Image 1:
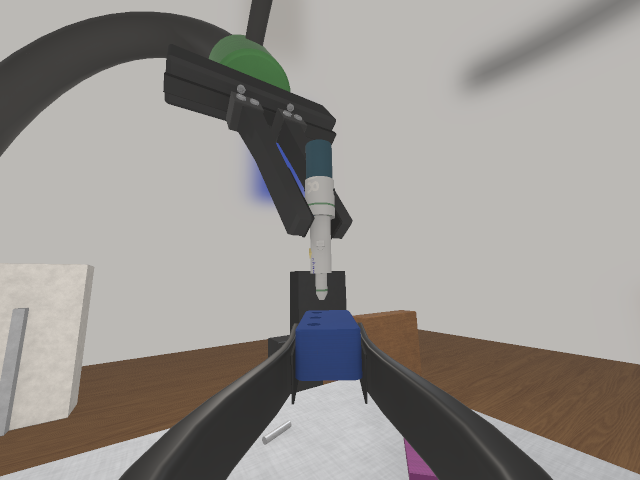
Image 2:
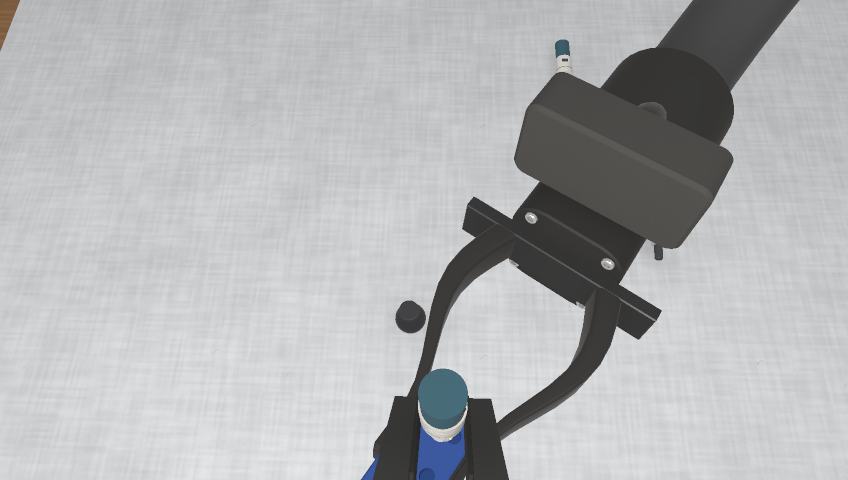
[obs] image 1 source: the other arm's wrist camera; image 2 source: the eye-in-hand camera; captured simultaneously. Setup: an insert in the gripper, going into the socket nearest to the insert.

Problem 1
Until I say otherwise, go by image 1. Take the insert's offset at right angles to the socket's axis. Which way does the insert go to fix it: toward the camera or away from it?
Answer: Toward the camera, 2 mm.
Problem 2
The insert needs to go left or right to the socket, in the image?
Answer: Left
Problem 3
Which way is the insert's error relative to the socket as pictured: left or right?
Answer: Right
